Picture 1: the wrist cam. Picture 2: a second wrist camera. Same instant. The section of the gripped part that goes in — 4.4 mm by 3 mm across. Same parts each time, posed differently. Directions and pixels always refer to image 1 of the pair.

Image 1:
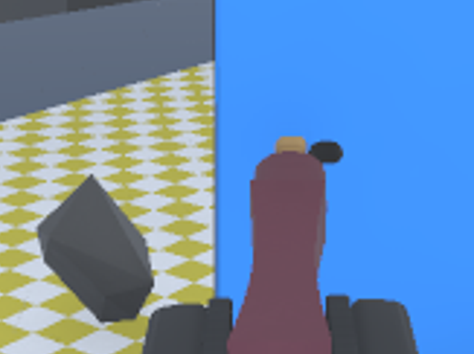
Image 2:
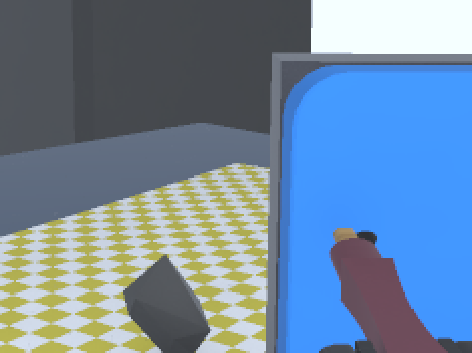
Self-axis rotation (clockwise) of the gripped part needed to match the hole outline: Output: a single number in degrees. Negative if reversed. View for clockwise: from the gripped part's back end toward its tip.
+1

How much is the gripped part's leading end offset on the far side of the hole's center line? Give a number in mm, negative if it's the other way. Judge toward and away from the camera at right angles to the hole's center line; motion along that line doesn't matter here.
-2.7
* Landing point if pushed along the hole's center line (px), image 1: (290,140)
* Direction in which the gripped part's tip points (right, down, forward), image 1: [-0.01, -0.19, 0.98]

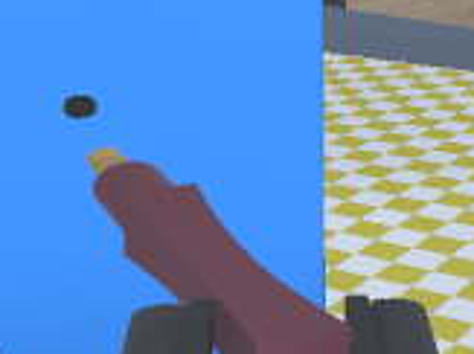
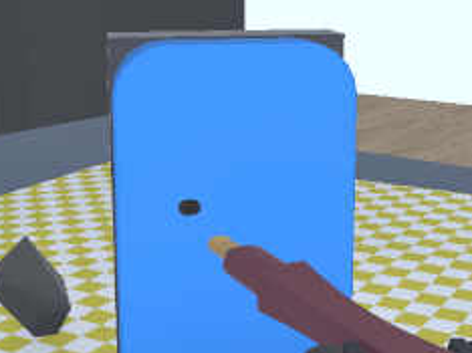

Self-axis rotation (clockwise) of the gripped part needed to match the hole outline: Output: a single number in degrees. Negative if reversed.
0

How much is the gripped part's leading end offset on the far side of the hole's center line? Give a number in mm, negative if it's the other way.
+1.9
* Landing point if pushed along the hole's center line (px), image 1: (107,123)
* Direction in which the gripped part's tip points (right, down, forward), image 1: [-0.41, -0.17, 0.90]

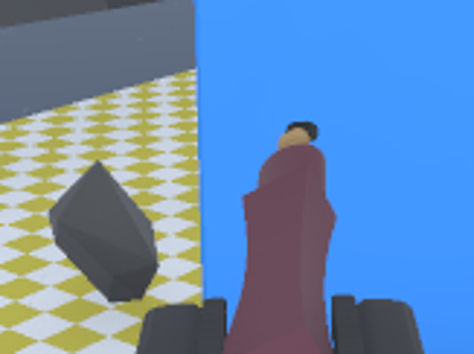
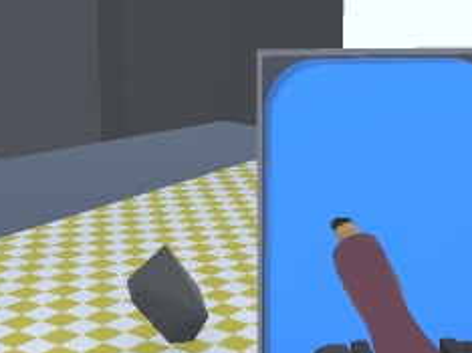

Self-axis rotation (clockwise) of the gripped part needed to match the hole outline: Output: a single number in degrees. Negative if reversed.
+26

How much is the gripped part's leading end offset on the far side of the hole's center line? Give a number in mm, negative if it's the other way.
-2.3
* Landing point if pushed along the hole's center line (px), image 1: (293,117)
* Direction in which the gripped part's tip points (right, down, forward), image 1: [-0.01, -0.20, 0.98]

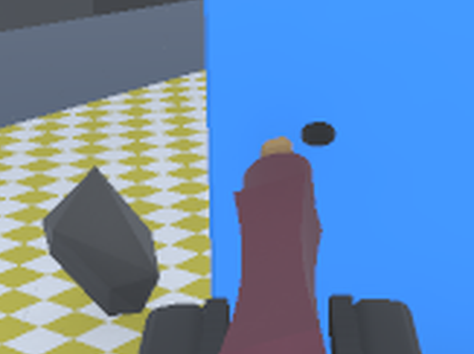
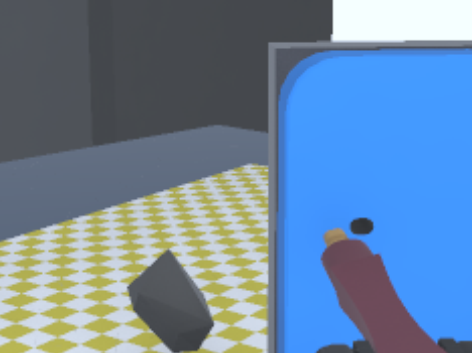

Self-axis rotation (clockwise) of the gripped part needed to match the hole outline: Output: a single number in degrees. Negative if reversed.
+15

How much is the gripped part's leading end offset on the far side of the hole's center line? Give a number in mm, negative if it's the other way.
+1.2
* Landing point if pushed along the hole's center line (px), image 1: (276,145)
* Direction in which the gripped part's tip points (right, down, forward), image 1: [-0.04, -0.18, 0.98]

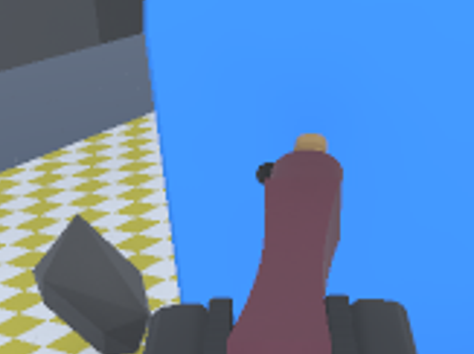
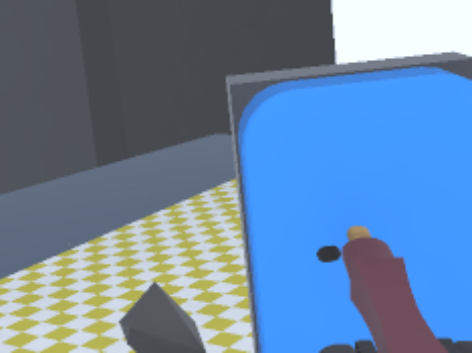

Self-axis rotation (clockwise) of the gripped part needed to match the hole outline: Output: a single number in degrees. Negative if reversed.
-5

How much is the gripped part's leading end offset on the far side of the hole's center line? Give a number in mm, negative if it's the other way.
-4.8
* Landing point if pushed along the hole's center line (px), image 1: (310,138)
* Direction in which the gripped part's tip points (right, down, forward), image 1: [0.03, -0.19, 0.98]

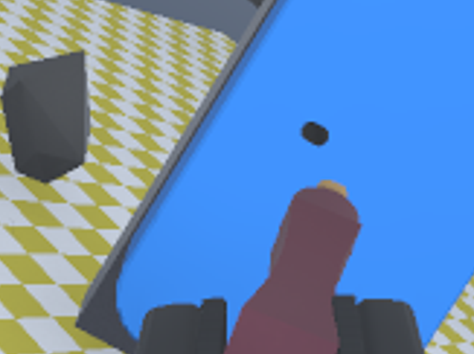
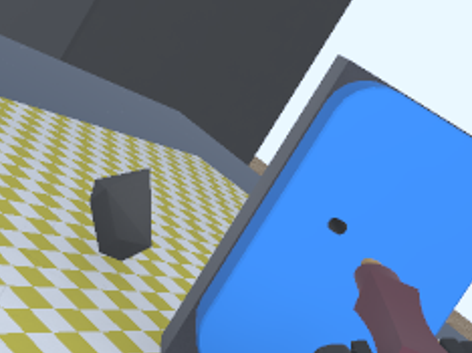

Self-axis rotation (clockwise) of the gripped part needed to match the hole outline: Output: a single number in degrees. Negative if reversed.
+10

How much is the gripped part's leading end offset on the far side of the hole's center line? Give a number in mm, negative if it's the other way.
-0.9
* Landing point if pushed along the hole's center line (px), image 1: (322,127)
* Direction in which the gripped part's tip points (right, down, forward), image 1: [0.08, -0.07, 0.99]
